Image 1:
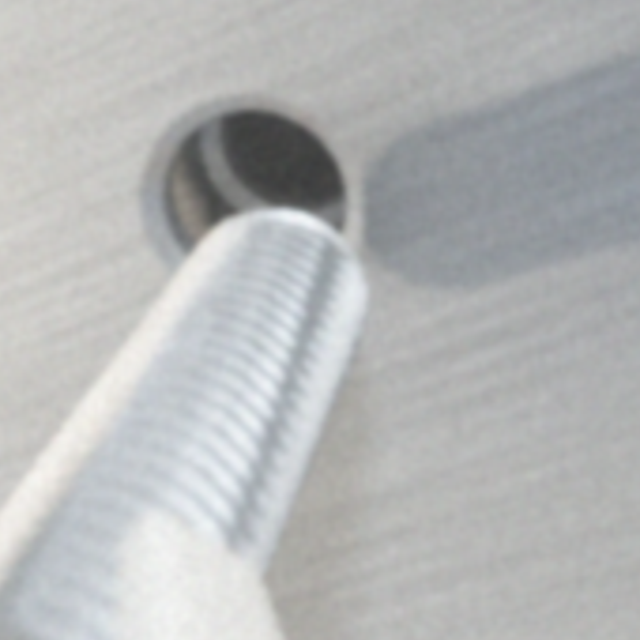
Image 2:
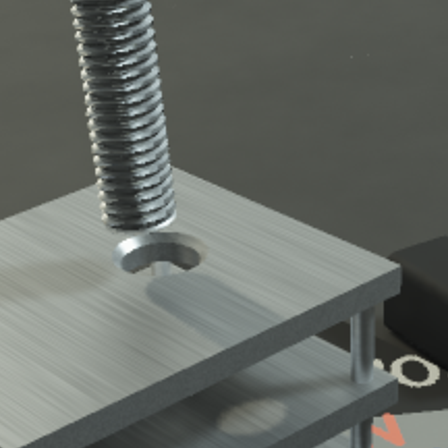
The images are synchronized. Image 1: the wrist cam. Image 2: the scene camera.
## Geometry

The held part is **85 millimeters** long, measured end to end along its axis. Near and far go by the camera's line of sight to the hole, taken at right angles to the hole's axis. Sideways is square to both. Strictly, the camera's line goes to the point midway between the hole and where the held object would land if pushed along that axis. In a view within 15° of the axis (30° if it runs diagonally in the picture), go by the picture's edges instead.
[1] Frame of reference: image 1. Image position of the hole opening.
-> (250, 205)
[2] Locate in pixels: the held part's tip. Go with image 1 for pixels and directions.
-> (280, 293)
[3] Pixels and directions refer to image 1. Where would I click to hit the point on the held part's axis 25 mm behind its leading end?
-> (208, 420)
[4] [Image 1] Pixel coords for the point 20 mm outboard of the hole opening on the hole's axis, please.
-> (204, 272)
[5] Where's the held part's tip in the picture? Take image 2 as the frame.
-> (140, 221)
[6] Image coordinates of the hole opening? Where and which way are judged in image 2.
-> (160, 253)
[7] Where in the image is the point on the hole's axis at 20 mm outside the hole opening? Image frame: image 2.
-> (154, 166)
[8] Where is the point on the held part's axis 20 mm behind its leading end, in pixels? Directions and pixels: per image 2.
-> (127, 129)
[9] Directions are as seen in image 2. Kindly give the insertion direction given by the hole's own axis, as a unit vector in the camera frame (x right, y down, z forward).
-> [0.07, 0.84, 0.54]
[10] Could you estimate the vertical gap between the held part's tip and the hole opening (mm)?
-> 10
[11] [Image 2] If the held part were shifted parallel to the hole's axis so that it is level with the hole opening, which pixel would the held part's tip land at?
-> (143, 266)
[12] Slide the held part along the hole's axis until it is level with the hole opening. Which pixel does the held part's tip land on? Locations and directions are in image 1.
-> (299, 257)
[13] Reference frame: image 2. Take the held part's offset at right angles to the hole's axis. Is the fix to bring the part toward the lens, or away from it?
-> Away from the lens, 5 mm.
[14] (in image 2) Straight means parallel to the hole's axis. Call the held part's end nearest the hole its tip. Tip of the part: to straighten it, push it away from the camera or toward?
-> Away
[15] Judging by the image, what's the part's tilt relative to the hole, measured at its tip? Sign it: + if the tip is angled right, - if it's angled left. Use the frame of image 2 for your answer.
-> 3°
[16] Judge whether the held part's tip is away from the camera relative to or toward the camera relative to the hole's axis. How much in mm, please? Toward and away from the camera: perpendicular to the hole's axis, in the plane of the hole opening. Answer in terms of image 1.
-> 2 mm away
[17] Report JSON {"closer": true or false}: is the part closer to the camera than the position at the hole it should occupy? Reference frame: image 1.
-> {"closer": false}
